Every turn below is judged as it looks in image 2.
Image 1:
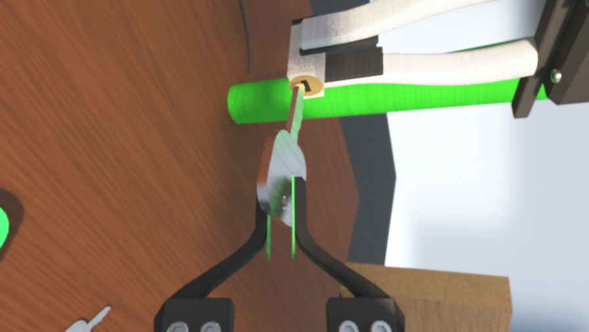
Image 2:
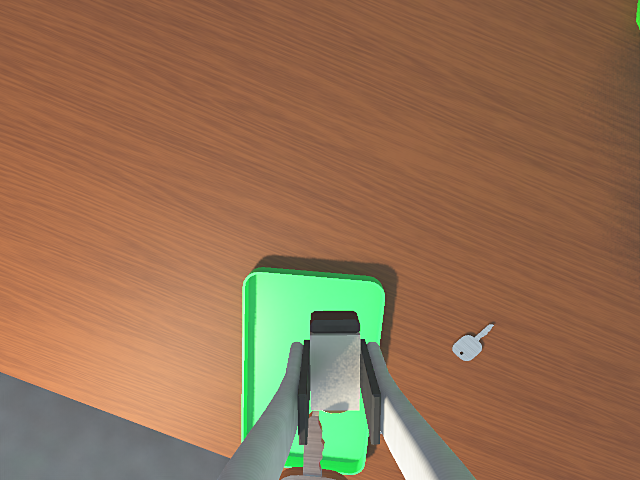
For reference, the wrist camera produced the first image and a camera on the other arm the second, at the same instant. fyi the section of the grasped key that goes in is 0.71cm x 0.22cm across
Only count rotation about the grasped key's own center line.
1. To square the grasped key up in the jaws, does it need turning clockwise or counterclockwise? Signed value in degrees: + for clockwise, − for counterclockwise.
-22
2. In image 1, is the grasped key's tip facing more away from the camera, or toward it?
Away
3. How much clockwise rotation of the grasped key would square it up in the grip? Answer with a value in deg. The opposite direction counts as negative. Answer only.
-22
